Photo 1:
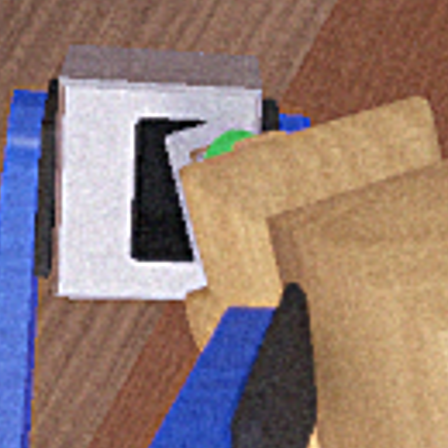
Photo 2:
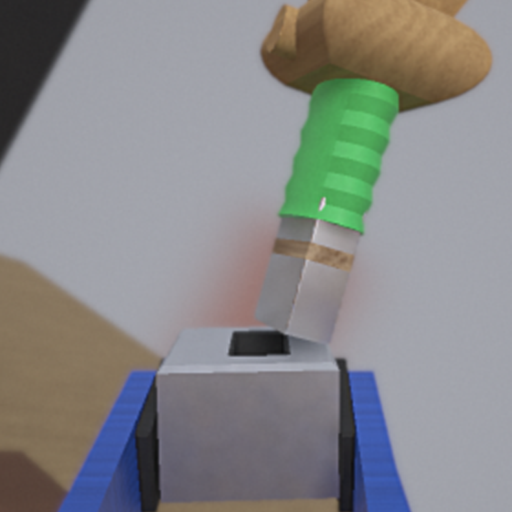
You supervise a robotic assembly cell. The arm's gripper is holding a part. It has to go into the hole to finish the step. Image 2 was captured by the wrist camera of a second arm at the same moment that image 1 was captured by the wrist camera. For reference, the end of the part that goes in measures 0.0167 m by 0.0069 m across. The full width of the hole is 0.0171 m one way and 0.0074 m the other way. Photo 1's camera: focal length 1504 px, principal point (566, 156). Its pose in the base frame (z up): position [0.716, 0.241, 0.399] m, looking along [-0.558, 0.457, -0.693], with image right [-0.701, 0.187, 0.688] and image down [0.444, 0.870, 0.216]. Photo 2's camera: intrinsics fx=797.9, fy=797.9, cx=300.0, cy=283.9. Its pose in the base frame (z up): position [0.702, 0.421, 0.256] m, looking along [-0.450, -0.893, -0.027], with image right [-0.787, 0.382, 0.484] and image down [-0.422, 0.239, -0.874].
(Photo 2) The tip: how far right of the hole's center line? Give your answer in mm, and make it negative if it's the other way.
+4.4

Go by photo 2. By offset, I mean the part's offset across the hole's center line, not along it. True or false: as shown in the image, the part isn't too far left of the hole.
True

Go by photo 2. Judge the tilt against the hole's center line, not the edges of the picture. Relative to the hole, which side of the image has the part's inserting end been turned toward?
Left

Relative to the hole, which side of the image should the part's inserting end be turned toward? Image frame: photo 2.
Right

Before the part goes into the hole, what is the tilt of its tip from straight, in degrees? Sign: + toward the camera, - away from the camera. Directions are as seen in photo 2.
+7°

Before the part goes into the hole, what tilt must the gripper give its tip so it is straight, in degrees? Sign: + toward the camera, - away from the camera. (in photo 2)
-7°

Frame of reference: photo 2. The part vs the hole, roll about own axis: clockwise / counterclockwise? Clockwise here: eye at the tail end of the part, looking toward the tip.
Counterclockwise
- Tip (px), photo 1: (206, 192)
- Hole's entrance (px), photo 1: (169, 191)
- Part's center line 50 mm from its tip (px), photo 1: (374, 304)
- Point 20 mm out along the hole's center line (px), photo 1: (166, 250)
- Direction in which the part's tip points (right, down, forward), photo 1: [-0.51, -0.19, 0.84]
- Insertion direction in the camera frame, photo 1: [-0.23, -0.30, 0.93]
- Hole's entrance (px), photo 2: (259, 342)
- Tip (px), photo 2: (289, 331)
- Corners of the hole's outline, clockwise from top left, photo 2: (236, 331), (283, 330), (286, 354), (231, 355)
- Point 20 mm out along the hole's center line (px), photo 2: (257, 203)
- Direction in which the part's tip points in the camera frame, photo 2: [-0.27, 0.96, 0.00]
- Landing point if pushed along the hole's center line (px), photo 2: (289, 340)
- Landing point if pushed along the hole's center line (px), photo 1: (206, 188)
